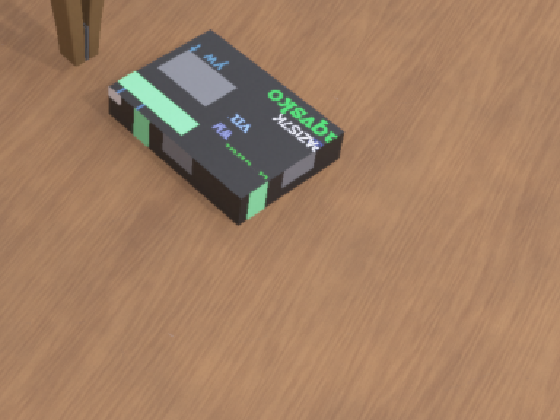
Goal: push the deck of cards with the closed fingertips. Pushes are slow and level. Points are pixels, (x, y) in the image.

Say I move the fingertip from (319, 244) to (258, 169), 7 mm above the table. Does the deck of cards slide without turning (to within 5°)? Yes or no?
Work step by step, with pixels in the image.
In the image, it goes mostly up.
The center of mass is at (223, 122).
The push's line passes through the center of mass.
Pushing up, through the center of mass, slides it with almost no turn.
Answer: Yes
